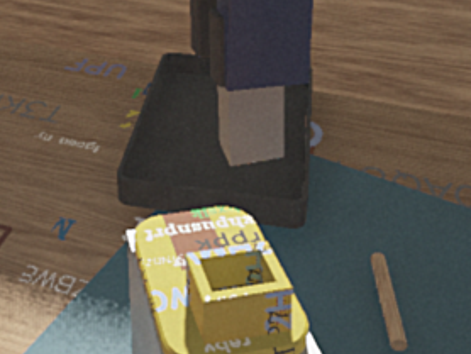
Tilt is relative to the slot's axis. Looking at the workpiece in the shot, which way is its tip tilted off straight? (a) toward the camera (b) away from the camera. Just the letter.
b

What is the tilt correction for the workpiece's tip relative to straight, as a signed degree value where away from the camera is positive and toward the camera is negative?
-6°

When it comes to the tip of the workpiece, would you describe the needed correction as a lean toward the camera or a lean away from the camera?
Toward

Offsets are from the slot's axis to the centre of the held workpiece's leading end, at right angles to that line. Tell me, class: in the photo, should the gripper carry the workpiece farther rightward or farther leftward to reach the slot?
It should carry it farther leftward.

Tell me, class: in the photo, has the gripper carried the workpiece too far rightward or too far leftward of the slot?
It has carried it too far rightward.

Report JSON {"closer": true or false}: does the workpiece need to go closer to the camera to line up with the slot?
{"closer": true}
